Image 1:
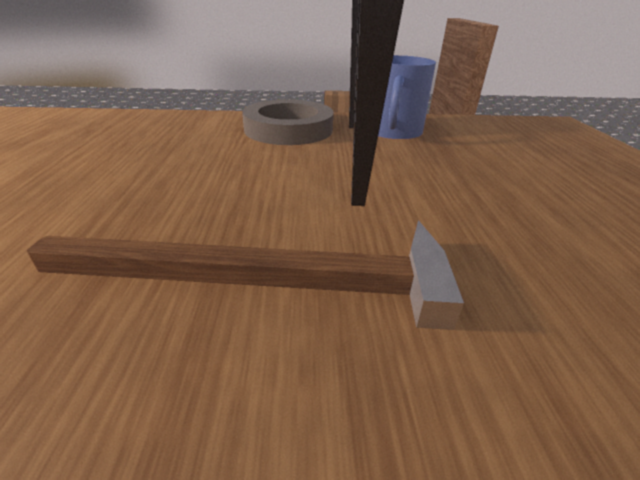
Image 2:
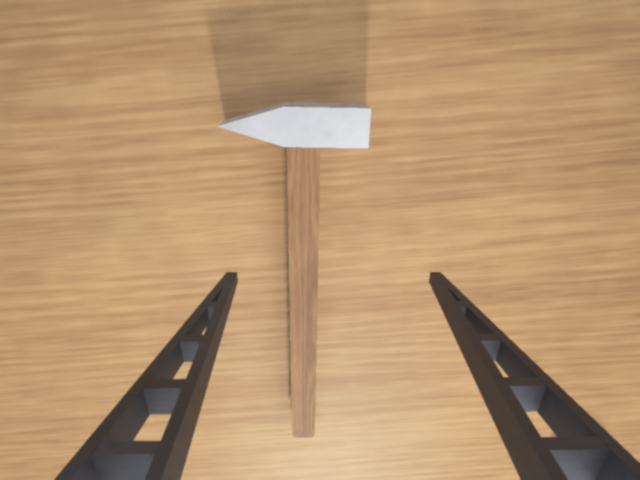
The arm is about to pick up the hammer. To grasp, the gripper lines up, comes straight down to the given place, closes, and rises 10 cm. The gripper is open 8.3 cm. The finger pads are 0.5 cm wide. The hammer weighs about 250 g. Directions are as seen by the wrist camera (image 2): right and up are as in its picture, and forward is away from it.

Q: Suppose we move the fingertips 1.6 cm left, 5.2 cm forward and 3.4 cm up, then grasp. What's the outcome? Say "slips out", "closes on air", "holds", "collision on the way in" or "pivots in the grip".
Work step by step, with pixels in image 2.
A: Open fingertips: (228, 207) and (375, 207)
Their height above the table: 2.6 cm
Way in: clear.
Between the pads: nothing. They close 1.1 cm short of it.
Answer: closes on air

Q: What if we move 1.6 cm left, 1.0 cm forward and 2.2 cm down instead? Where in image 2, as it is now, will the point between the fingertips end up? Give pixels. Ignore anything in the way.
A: (299, 323)

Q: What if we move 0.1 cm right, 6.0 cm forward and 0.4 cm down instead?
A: (331, 274)

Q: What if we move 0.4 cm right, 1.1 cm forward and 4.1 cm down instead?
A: (342, 363)

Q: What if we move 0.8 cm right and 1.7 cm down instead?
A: (353, 316)

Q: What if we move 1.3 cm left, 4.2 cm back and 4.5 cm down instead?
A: (298, 427)

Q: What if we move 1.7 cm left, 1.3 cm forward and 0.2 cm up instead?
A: (297, 270)

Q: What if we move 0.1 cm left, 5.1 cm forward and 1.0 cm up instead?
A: (328, 251)
